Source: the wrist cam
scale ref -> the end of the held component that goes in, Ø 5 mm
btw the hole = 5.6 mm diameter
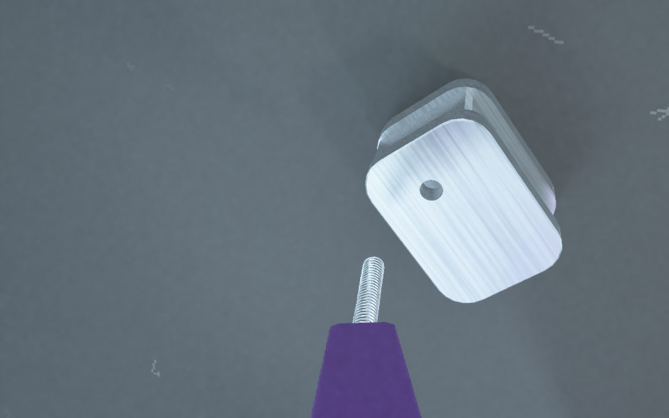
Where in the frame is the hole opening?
[431, 190]

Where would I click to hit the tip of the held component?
[373, 265]

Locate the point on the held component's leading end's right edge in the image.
[384, 267]

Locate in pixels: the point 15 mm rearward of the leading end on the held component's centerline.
[368, 301]

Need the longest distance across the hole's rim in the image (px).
24

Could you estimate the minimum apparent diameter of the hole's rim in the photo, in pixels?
21

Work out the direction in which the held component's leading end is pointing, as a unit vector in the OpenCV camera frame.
[0.12, -0.44, 0.89]

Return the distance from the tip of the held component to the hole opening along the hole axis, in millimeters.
17.6

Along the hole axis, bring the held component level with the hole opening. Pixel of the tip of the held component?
[383, 227]

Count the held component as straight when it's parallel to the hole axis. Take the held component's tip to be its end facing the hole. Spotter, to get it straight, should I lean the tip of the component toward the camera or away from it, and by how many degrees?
Toward the camera, 3°

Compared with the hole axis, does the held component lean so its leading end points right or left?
Left

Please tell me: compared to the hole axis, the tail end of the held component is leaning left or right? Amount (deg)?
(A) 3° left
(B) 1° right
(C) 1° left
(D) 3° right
D

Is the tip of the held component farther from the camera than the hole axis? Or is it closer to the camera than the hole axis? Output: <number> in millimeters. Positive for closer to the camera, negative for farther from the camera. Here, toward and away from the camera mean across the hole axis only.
-12.9

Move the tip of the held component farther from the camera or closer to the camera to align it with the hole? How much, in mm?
12.9 mm closer

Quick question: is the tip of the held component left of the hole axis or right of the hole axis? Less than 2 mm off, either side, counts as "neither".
Left
